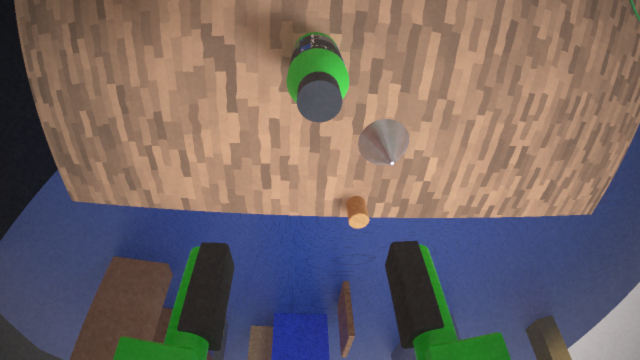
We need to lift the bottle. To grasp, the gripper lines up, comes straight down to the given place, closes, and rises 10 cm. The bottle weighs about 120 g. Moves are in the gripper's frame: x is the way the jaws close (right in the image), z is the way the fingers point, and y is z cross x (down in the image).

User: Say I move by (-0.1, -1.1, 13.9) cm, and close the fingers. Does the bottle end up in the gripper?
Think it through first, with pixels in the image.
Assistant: Open fingertips: (268, 90) and (346, 89)
Their height above the table: 9.6 cm
Way in: clear.
The fingers overlap it by 3.3 cm from their tips.
Width at the pads: 4.0 cm
Once gripped, the pads press on it about 25° from head-on.
Weight: about 120 g
Center of mass: (316, 69), 0.4 cm horizontally from the middle of where it's gripped
The pads can hold that.
Answer: Yes
